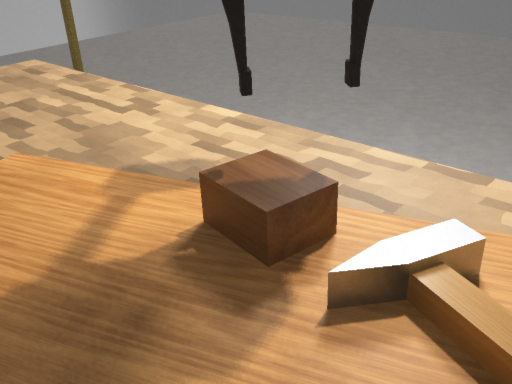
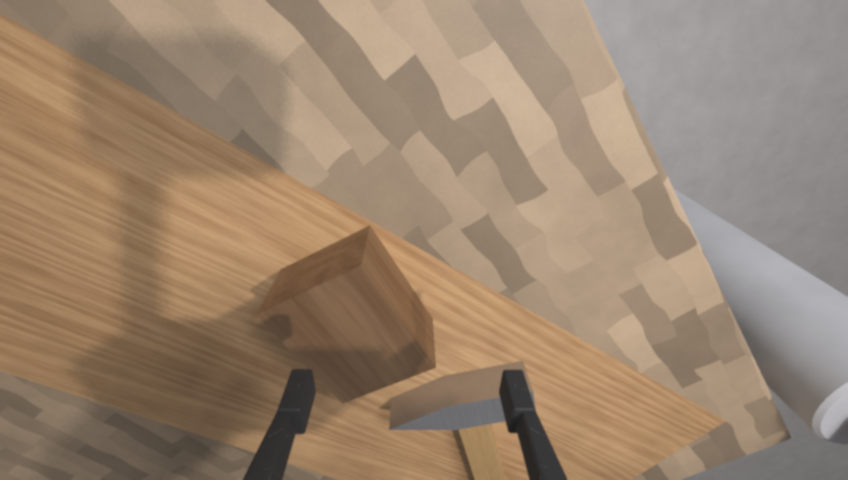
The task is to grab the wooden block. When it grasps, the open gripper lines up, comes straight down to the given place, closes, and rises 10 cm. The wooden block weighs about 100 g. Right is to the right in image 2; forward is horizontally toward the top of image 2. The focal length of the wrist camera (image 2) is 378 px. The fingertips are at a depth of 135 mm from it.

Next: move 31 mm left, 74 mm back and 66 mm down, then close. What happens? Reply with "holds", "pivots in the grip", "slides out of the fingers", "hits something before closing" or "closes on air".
slides out of the fingers

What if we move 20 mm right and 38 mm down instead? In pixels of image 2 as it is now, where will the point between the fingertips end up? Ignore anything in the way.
(454, 310)

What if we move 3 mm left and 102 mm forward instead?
(385, 64)

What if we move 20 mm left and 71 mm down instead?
(371, 269)

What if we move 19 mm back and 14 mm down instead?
(408, 384)

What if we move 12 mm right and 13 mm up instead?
(444, 413)

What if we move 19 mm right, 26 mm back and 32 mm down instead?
(450, 363)
